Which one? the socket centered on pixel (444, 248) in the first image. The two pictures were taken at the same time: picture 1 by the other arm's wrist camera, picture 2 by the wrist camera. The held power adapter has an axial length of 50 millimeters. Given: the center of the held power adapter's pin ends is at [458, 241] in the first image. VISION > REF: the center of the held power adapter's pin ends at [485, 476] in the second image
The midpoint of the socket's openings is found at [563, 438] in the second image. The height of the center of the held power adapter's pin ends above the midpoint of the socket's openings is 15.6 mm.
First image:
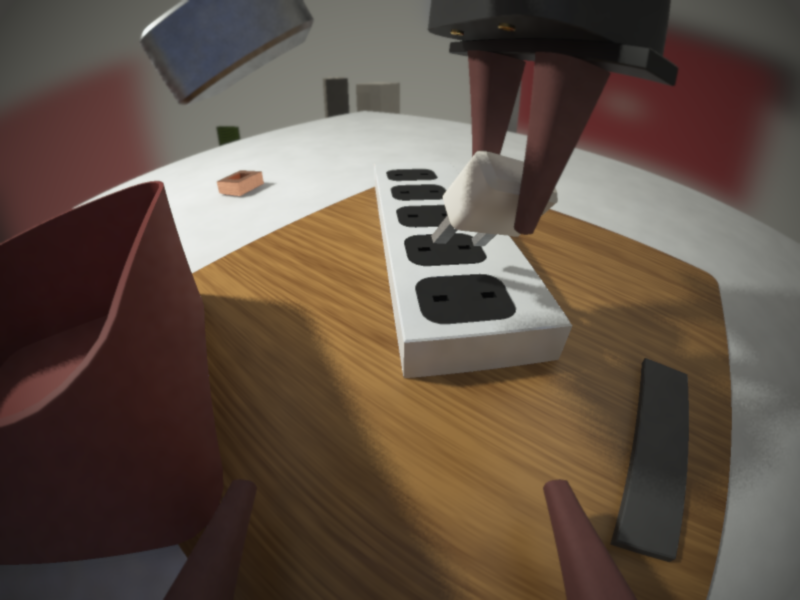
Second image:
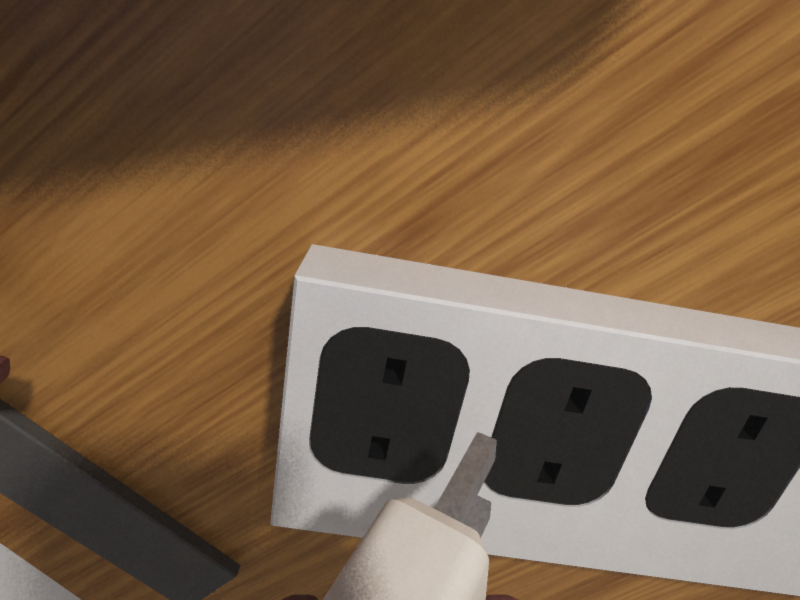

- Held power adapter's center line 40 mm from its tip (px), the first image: [508, 188]
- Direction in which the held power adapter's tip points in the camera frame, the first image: [-0.37, 0.40, 0.84]
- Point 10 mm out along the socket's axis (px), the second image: [576, 468]
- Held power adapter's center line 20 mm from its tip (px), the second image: [440, 563]
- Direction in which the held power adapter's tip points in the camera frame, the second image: [0.51, -0.56, 0.65]
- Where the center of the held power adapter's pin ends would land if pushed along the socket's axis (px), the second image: [475, 428]
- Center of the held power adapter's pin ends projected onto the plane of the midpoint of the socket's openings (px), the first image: [455, 269]

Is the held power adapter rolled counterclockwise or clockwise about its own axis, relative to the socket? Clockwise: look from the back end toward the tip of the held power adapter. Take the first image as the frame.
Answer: Counterclockwise

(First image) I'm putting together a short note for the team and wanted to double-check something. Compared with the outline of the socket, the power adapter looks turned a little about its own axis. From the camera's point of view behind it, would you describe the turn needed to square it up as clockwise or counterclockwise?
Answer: Clockwise

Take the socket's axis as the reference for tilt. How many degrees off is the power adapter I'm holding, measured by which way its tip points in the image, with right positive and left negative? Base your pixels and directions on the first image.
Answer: -25.8°

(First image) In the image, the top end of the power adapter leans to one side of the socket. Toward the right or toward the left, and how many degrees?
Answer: Toward the right, 25.8°

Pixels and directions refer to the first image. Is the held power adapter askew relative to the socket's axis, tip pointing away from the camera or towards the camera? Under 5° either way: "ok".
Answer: Away

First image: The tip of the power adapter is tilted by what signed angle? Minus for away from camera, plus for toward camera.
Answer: -23.1°

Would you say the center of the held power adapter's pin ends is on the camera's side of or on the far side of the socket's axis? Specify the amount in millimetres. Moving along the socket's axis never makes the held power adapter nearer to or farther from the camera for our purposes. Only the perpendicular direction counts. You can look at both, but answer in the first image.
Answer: Camera's side, 20.3 mm

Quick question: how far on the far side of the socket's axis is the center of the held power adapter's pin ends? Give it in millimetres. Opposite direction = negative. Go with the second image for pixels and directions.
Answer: -9.9

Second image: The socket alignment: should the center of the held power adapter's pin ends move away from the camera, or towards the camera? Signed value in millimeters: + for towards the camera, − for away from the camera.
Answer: -9.9

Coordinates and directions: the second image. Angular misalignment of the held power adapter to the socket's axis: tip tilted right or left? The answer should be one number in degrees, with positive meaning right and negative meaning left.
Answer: 33.9

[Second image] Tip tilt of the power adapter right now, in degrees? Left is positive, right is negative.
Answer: -33.9°
